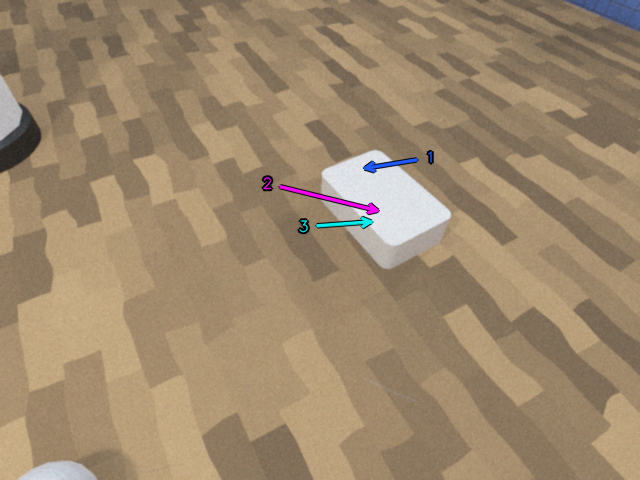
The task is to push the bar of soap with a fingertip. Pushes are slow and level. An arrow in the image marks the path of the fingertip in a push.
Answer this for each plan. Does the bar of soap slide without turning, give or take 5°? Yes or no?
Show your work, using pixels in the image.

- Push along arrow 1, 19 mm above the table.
Center of mass: [381, 205]
Path: [416, 159] to [365, 168]
Looking along the push, its line passes 32 mm right of the center of mass.
Pushing on the right turns it counterclockwise.
Answer: No
